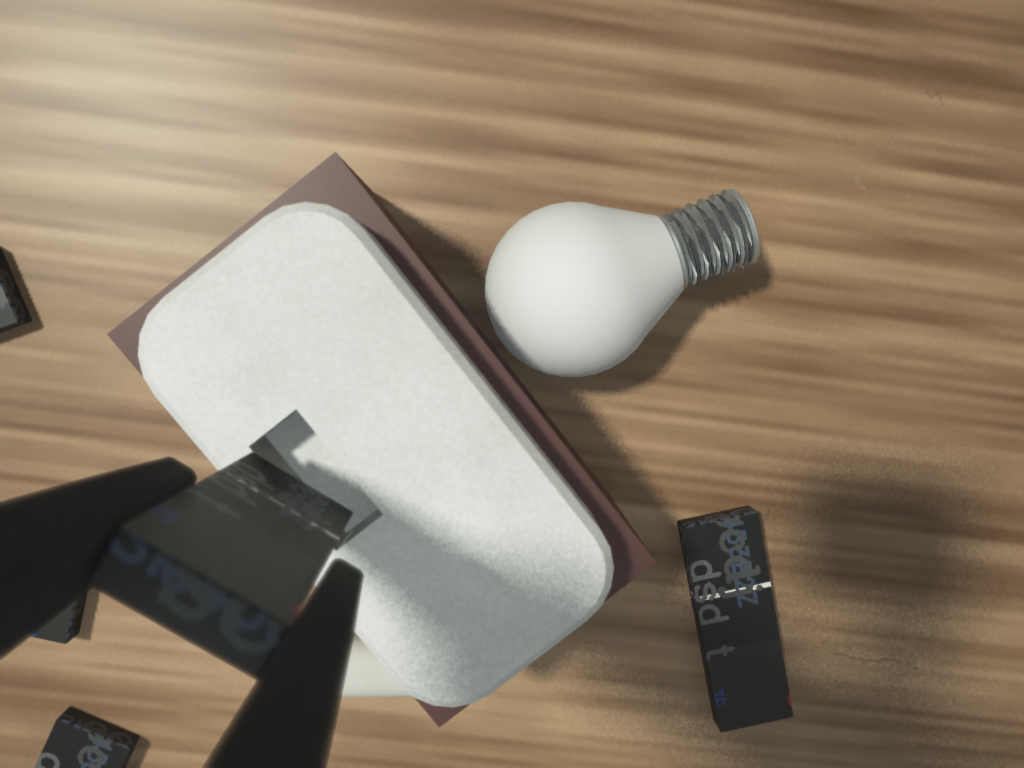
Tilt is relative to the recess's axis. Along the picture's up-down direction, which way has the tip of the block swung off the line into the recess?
Downward

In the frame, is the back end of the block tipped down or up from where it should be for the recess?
up

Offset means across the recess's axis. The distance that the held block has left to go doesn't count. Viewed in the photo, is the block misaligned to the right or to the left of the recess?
Left

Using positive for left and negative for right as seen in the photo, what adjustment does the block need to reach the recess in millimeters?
-3.1 mm

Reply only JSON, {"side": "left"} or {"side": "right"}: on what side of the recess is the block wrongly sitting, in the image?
{"side": "left"}

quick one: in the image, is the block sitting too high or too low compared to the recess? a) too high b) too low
b

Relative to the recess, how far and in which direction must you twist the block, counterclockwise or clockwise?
Twist it 20° clockwise.

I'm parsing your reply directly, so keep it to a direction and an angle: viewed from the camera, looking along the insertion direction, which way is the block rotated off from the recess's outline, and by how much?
counterclockwise 20°

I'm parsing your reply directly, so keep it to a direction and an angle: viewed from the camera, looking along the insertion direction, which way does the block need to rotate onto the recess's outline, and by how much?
clockwise 20°

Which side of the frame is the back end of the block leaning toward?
Right

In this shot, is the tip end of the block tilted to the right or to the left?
It's tilted to the left.
